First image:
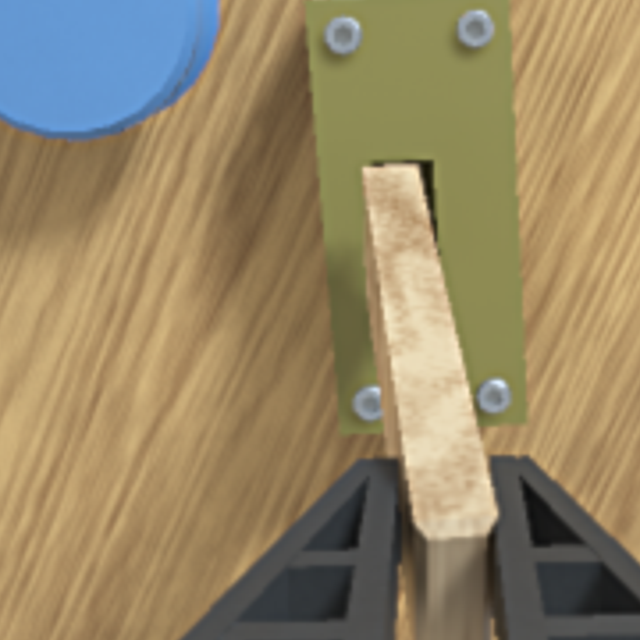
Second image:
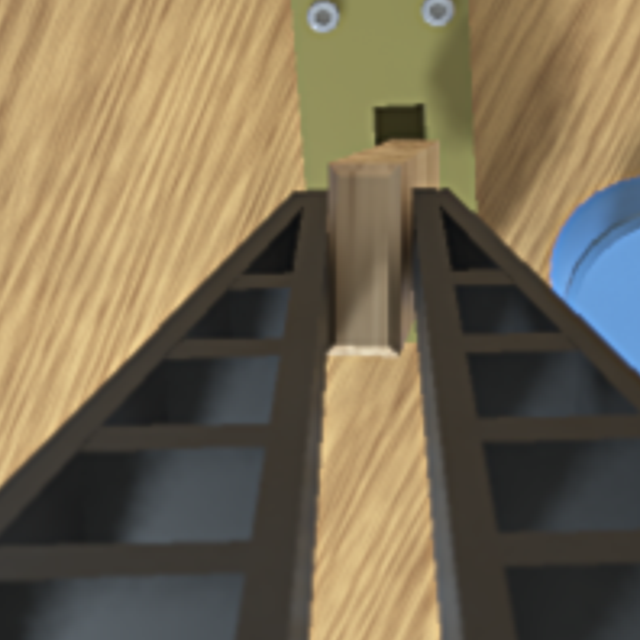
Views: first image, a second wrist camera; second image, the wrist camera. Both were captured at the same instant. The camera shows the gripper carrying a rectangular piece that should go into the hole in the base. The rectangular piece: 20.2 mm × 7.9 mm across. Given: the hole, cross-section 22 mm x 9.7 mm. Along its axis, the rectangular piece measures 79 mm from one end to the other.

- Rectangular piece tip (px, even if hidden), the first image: (390, 223)
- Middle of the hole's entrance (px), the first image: (406, 229)
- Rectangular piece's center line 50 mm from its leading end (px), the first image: (425, 426)
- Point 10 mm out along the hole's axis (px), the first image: (404, 242)
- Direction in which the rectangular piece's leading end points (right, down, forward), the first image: [-0.15, -0.51, 0.84]
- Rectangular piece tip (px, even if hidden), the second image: (416, 197)
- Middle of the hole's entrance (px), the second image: (402, 162)
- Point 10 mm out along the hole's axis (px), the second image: (404, 182)
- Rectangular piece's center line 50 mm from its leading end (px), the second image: (388, 230)
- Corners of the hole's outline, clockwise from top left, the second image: (372, 106), (426, 103), (431, 217), (379, 220)
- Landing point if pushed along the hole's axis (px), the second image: (414, 177)
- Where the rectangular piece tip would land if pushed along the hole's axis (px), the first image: (392, 211)
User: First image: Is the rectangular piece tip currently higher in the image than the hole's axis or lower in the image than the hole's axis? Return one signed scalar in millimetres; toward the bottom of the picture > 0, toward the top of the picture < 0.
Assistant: -3
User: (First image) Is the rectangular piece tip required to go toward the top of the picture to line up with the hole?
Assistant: No
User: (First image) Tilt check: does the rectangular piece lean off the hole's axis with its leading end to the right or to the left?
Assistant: Left
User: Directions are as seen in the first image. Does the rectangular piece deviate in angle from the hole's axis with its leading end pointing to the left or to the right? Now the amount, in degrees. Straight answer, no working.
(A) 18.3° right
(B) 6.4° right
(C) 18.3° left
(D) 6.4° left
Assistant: D
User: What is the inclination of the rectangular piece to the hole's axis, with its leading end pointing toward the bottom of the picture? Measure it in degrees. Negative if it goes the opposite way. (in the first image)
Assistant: -17.3
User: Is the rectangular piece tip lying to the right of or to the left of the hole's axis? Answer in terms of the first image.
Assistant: Left
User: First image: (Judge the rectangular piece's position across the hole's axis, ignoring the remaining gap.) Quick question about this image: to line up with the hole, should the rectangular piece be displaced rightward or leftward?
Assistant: It should be displaced rightward.
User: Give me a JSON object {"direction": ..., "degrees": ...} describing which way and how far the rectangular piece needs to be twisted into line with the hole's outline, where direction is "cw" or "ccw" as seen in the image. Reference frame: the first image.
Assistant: {"direction": "ccw", "degrees": 2.8}
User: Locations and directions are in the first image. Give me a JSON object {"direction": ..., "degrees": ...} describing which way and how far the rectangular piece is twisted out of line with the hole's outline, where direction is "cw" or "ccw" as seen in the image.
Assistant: {"direction": "cw", "degrees": 2.8}
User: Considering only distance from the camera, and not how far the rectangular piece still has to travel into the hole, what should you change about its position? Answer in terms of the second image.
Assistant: Move it closer to the camera
